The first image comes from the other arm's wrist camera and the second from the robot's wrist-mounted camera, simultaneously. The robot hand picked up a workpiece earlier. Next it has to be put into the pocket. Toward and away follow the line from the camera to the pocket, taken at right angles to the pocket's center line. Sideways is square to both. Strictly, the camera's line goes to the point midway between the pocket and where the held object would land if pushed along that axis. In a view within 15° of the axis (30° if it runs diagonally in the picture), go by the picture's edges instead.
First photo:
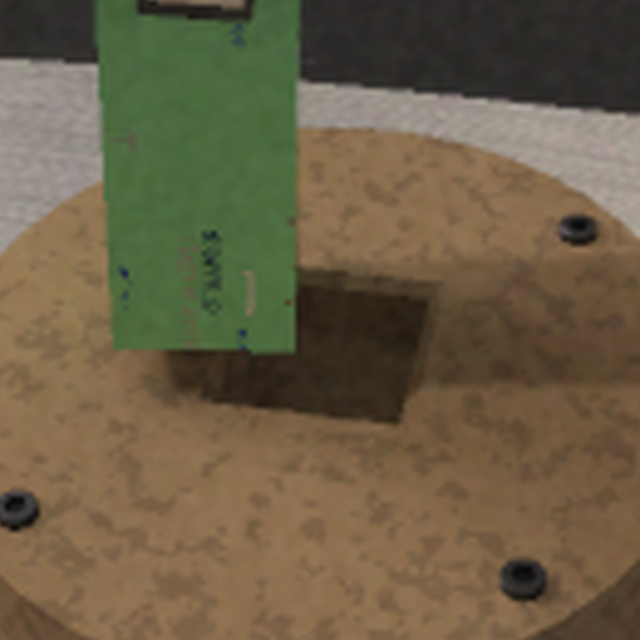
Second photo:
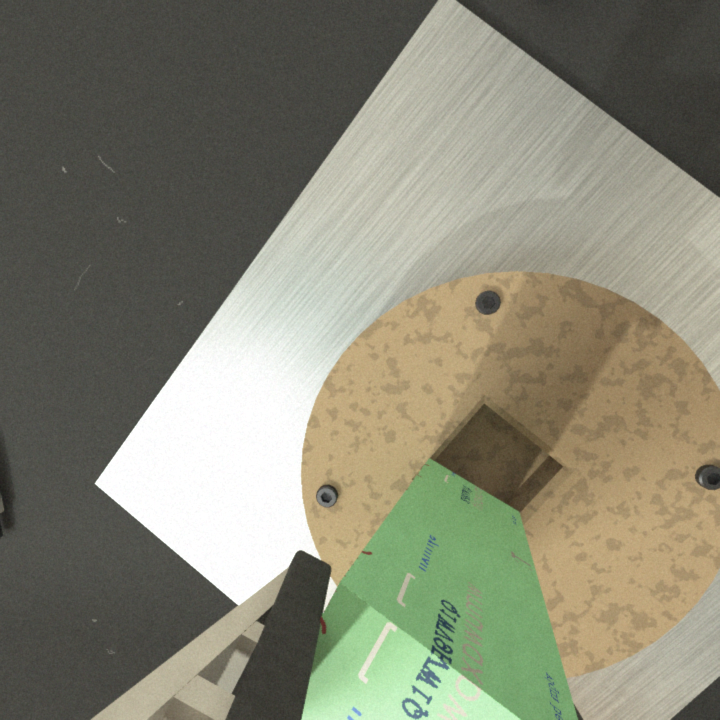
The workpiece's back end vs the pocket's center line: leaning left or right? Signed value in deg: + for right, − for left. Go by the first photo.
4

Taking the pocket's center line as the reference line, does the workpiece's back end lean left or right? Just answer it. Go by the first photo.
Right

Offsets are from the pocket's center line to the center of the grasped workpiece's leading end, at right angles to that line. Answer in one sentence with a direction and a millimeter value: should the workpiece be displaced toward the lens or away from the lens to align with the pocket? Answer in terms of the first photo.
It should be displaced 5.6 mm toward the lens.

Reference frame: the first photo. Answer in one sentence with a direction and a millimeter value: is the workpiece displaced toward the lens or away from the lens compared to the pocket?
It is displaced 5.6 mm away from the lens.

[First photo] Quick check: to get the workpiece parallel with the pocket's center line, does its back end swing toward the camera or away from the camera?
Toward

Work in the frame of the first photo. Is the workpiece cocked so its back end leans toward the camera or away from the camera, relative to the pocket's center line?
Away

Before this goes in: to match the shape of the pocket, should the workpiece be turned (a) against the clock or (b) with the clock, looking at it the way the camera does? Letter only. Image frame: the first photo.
b

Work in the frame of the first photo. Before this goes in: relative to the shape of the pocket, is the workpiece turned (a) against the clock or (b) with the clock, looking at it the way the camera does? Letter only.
a
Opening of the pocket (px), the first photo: (325, 339)
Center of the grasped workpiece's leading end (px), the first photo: (208, 305)
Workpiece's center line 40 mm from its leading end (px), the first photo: (203, 57)
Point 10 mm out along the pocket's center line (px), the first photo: (322, 290)
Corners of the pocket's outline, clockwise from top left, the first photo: (256, 270), (430, 289), (399, 416), (214, 393)
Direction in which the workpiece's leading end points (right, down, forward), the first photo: [-0.02, 0.84, 0.54]
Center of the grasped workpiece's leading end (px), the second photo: (449, 525)
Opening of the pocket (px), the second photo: (492, 473)
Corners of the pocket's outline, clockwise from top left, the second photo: (485, 404), (566, 468), (498, 541), (421, 478)
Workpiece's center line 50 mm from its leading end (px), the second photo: (422, 639)
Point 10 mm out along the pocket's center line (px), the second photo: (500, 488)
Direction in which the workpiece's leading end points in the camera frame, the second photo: [0.30, 0.06, 0.95]
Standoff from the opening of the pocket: 3.7 mm
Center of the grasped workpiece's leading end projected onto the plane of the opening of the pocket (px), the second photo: (448, 518)
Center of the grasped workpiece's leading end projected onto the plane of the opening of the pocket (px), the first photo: (210, 323)

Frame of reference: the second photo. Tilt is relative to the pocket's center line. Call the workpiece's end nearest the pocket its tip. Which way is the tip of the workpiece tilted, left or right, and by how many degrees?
Right, 7 degrees

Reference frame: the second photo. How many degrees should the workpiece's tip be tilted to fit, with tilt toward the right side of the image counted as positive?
-7°

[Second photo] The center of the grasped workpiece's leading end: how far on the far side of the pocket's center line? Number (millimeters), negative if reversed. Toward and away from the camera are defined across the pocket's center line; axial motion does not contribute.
8.8

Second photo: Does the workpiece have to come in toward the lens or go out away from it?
in
